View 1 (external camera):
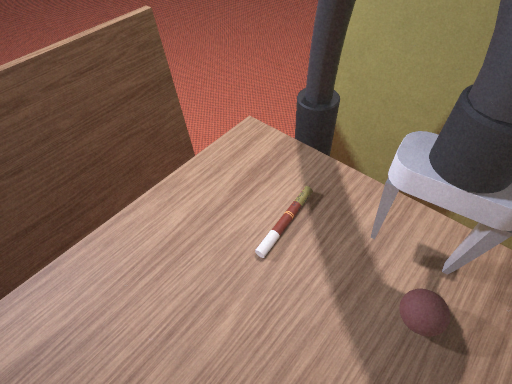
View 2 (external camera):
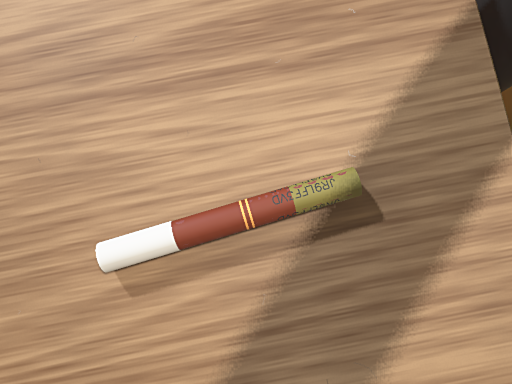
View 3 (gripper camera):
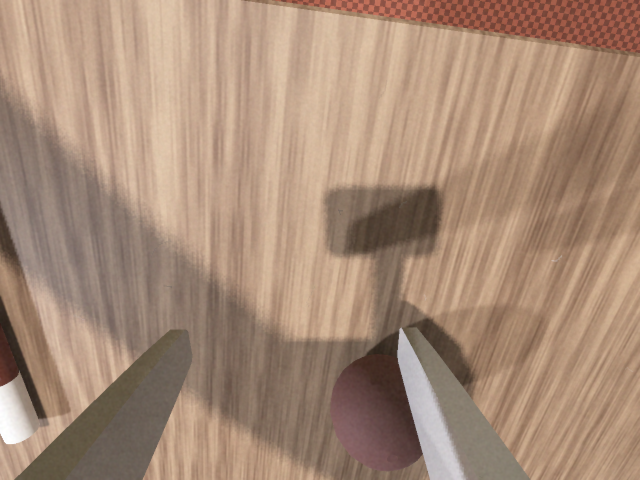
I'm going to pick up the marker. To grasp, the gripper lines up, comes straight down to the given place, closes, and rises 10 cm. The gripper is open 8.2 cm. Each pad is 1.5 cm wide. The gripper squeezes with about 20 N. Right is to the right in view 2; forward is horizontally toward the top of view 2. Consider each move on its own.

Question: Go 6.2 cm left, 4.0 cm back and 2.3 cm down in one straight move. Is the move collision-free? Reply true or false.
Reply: false

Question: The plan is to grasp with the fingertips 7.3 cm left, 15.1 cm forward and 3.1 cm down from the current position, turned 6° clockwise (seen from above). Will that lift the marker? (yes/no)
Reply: no

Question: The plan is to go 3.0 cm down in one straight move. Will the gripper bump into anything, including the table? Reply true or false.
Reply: false

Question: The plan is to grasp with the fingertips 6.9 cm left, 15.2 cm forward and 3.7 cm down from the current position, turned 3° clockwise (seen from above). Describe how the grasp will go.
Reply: It's held firmly, and lifts cleanly.

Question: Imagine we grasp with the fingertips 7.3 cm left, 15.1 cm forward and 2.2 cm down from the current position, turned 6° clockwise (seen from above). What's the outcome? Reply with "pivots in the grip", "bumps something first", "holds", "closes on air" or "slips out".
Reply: closes on air

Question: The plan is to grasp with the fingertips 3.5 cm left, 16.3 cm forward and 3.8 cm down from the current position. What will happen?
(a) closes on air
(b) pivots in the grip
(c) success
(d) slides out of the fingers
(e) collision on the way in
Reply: c
